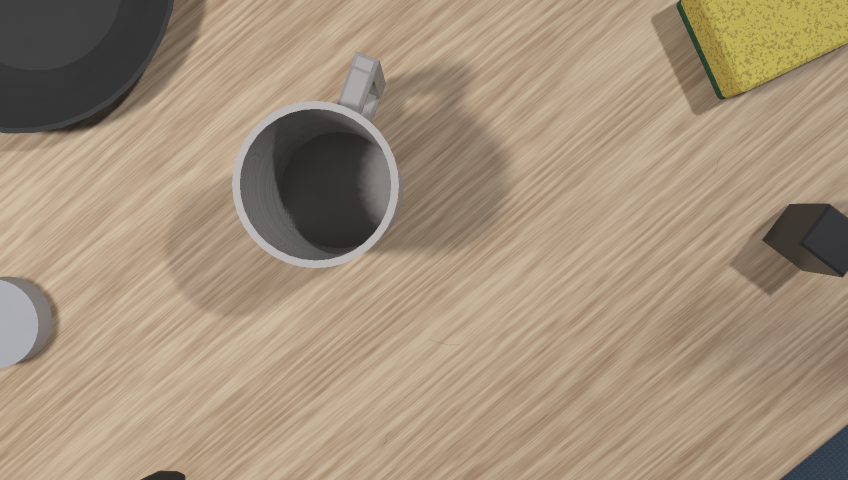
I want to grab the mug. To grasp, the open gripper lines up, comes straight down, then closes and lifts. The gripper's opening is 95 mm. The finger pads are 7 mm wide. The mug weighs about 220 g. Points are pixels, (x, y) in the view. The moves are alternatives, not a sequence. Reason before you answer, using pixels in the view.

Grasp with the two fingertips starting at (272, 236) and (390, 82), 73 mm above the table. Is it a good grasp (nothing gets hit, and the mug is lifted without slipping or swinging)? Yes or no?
Way in: a finger hits the mug at (257, 236).
Answer: No

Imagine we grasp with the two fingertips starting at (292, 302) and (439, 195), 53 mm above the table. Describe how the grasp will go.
Way in: clear.
The fingers overlap it by 44 mm from their tips.
They meet a corner or a slope.
That's too steep for friction to hold.
Answer: It slips out as the fingers close.

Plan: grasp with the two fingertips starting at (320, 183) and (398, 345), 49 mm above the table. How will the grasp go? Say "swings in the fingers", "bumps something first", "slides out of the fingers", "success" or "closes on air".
Way in: clear.
The fingers overlap it by 47 mm from their tips.
Width at the pads: 4 mm
Once gripped, the pads press on it about 5° from head-on.
Weight: about 220 g
Center of mass: (335, 177), 41 mm horizontally from the middle of where it's gripped
The pads can hold that.
Answer: success

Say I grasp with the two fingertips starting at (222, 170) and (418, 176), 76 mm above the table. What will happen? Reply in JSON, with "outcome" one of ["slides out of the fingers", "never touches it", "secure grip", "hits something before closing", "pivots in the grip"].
Way in: clear.
The fingers overlap it by 21 mm from their tips.
Width at the pads: 74 mm
Once gripped, the pads press on it head-on.
Weight: about 220 g
Center of mass: (335, 177), 1 mm horizontally from the middle of where it's gripped
The pads can hold that.
Answer: {"outcome": "secure grip"}

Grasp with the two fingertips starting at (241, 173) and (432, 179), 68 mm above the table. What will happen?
Way in: clear.
The fingers overlap it by 29 mm from their tips.
Width at the pads: 74 mm
Once gripped, the pads press on it head-on.
Weight: about 220 g
Center of mass: (335, 177), 1 mm horizontally from the middle of where it's gripped
The pads can hold that.
Answer: It's held firmly, and lifts cleanly.
